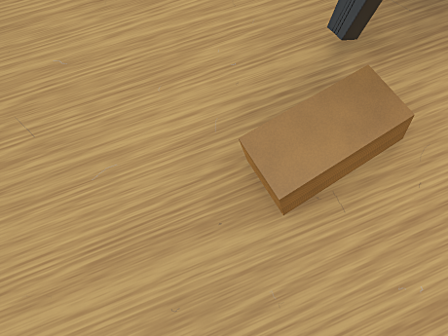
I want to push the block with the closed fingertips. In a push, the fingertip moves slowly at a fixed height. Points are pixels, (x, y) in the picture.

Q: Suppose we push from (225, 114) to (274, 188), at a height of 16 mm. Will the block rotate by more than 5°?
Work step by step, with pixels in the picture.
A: In the picture, it goes mostly down.
The center of mass is at (326, 138).
The push's line passes left of the center of mass.
Pushing down, left of the center of mass, turns it counterclockwise.
Answer: Yes.
